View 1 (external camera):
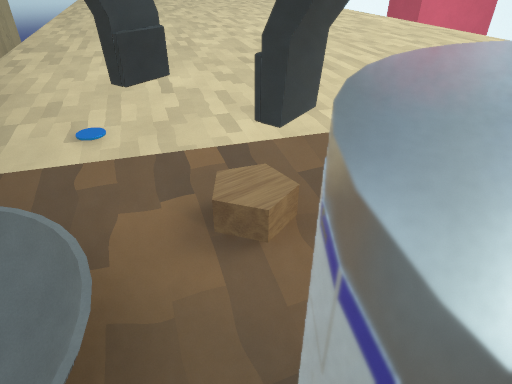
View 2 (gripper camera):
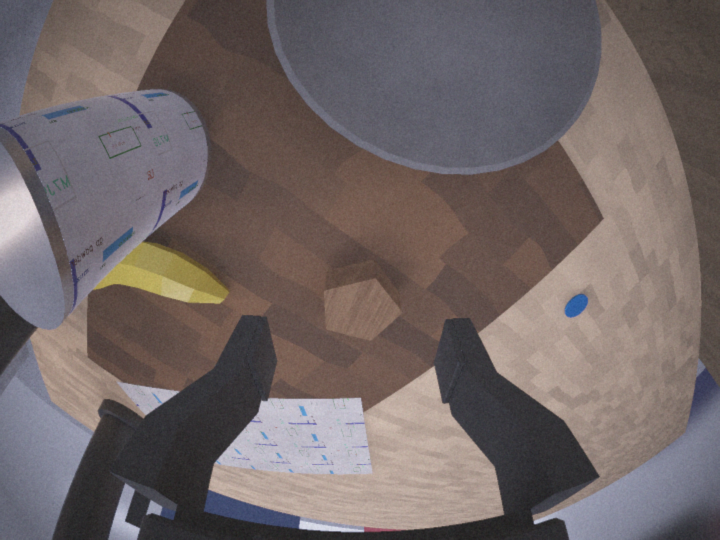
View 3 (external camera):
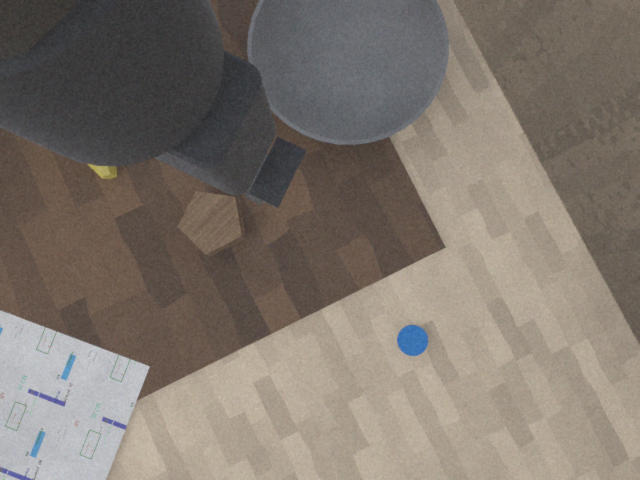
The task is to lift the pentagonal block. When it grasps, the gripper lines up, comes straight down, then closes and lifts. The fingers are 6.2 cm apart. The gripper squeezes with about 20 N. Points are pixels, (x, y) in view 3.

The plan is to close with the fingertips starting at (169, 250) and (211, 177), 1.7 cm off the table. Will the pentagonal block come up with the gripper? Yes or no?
Yes
